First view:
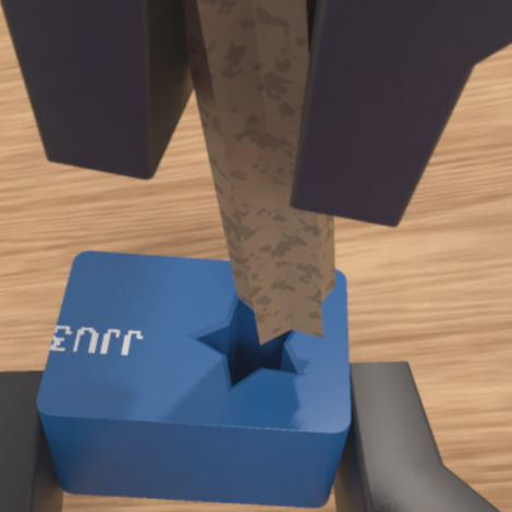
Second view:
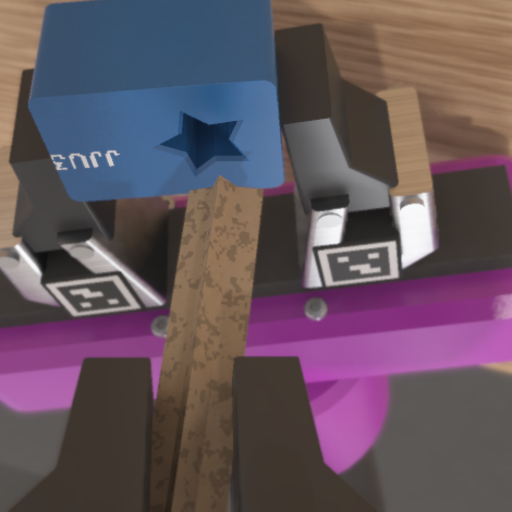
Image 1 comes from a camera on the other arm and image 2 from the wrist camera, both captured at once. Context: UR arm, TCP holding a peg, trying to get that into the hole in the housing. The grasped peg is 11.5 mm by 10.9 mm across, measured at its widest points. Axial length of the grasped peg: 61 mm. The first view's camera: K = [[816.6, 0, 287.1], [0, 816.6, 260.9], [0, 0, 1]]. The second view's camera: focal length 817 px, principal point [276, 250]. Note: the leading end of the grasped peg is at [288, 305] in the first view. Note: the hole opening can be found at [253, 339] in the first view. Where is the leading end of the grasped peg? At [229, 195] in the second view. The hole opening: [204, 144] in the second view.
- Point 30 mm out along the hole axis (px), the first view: [268, 160]
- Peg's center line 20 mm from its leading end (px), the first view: [275, 195]
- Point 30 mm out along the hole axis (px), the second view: [202, 311]
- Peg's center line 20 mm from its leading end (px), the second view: [212, 317]
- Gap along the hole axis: 9.3 mm
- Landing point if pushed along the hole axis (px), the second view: [228, 148]
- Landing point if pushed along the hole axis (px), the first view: [282, 351]
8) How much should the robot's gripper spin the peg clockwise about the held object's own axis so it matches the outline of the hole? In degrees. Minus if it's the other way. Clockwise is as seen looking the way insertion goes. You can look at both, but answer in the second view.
-11
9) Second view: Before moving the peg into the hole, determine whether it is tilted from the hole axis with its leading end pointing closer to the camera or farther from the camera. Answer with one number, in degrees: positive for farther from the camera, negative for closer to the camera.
-7
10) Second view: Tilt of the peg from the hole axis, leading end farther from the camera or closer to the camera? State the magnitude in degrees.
7 deg closer
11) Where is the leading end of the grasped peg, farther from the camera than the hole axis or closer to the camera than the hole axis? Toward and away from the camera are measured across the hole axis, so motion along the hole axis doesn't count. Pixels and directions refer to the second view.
Farther
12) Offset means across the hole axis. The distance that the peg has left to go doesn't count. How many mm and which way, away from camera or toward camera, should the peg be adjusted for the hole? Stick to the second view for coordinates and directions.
1.0 mm toward the camera.
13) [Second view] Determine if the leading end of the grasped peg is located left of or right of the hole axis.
Right
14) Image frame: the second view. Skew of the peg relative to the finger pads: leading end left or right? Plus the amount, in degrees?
7 deg right
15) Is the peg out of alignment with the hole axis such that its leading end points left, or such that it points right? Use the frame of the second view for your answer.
Right
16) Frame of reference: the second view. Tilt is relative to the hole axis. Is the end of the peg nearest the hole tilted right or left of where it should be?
right
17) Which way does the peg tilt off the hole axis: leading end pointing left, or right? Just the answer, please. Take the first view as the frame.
Right
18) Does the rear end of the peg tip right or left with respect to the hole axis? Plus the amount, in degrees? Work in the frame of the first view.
8 deg left
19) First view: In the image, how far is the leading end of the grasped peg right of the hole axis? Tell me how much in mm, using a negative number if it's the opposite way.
3.7
